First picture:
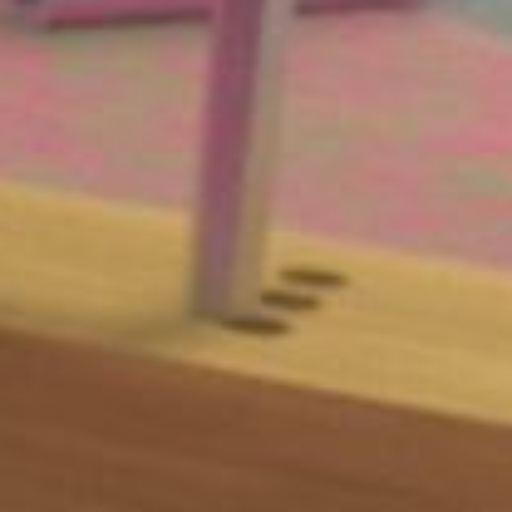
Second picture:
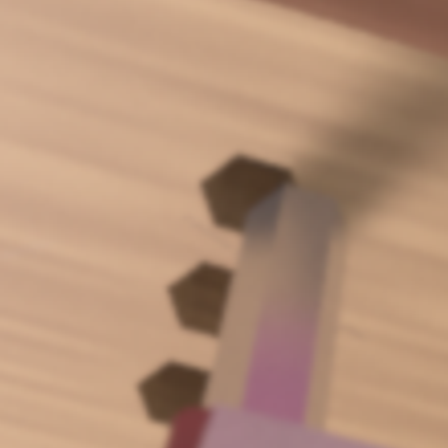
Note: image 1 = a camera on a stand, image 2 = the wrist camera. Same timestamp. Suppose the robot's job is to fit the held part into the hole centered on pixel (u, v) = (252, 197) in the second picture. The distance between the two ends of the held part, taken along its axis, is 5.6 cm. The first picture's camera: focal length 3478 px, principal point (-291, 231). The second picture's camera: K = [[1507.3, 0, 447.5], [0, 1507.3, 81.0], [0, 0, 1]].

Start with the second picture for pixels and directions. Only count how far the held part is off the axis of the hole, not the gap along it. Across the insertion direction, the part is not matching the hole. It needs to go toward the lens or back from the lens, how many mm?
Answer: Toward the lens, 1 mm.
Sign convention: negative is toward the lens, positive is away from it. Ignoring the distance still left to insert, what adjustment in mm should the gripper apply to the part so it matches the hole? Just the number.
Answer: -1
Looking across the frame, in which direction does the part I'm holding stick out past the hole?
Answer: To the right.
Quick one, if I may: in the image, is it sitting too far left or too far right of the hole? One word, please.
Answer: right
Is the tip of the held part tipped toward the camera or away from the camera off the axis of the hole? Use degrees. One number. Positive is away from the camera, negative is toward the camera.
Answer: 1
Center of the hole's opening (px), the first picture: (255, 325)
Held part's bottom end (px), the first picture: (218, 313)
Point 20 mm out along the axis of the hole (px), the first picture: (279, 124)
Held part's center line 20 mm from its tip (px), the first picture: (241, 115)
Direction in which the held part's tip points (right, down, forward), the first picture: [-0.07, 0.96, 0.27]
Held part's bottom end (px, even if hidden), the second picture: (299, 223)
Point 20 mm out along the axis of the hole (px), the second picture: (210, 377)
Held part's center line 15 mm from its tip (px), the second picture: (276, 352)
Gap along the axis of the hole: 0 mm
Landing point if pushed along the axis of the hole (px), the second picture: (299, 222)
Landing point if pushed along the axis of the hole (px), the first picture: (218, 315)
